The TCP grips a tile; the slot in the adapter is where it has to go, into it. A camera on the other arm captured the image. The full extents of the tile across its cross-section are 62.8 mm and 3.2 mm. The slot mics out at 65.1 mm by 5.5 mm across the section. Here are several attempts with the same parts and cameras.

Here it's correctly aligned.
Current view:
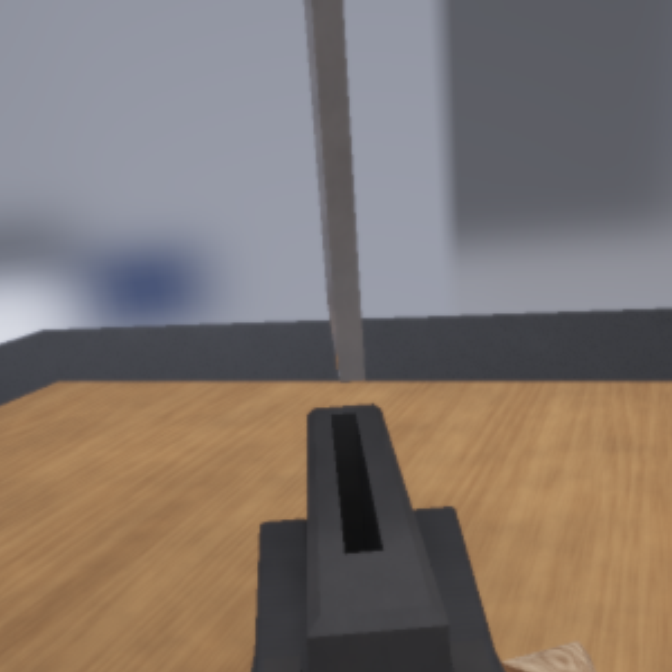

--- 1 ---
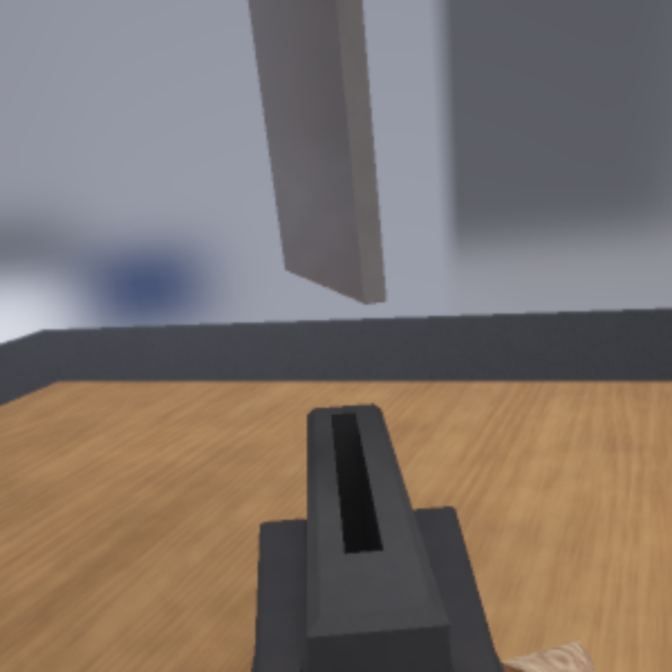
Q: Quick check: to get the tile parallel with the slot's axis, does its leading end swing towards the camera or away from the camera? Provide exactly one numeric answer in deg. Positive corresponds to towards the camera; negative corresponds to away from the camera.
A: -1
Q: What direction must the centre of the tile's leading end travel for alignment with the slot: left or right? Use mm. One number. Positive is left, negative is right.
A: -2
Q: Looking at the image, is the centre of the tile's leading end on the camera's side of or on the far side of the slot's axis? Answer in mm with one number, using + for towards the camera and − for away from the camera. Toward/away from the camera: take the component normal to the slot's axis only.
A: -12
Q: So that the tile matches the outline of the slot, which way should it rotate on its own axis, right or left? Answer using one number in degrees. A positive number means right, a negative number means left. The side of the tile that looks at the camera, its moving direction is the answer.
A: -12
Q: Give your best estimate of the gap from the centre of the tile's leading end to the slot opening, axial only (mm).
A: 30 mm
